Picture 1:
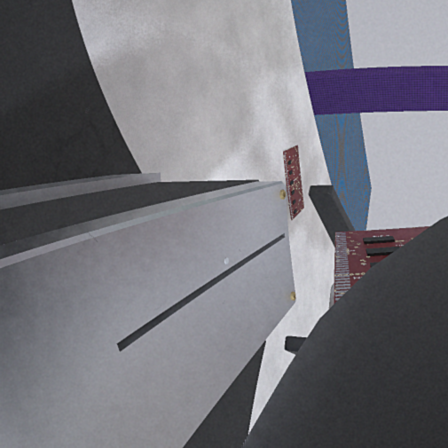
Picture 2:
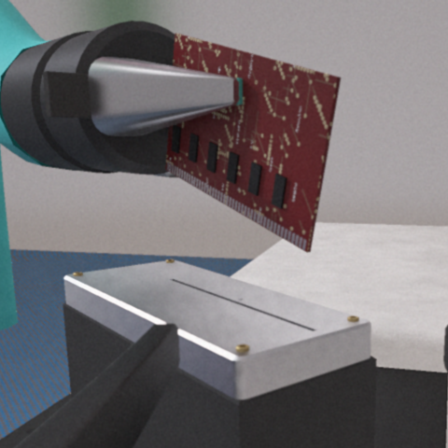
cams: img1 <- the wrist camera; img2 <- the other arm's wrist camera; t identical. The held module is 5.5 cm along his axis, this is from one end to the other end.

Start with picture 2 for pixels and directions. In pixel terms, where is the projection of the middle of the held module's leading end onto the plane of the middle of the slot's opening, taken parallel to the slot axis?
(230, 297)
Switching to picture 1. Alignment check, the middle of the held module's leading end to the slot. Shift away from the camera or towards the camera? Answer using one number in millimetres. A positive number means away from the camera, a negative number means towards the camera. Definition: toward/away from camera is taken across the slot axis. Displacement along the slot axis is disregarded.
+5.1
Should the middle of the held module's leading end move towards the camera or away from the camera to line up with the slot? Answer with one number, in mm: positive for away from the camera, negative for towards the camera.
+5.1
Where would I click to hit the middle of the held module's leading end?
(334, 277)
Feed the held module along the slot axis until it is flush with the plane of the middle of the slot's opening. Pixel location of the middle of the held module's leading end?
(219, 269)
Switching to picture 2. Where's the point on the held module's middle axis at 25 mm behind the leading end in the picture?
(235, 139)
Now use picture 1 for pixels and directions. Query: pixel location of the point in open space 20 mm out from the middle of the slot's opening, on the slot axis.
(285, 276)
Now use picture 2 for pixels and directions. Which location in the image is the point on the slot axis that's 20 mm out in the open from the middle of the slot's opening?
(230, 249)
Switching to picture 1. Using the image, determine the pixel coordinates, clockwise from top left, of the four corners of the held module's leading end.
(335, 233), (335, 237), (336, 391), (334, 383)
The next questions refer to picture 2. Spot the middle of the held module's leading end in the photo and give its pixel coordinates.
(228, 205)
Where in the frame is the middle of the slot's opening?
(232, 300)
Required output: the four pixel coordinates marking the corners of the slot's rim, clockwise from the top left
(171, 280), (175, 279), (313, 328), (308, 329)
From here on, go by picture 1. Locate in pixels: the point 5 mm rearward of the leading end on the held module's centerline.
(353, 275)
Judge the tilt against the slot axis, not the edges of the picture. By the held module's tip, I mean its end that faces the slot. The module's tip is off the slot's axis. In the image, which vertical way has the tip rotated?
Down
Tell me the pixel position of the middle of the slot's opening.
(227, 272)
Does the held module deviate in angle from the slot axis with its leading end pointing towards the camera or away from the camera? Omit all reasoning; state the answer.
towards
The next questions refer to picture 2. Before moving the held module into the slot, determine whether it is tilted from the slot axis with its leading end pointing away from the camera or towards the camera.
away
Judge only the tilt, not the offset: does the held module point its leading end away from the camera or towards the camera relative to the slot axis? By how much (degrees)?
11 degrees away
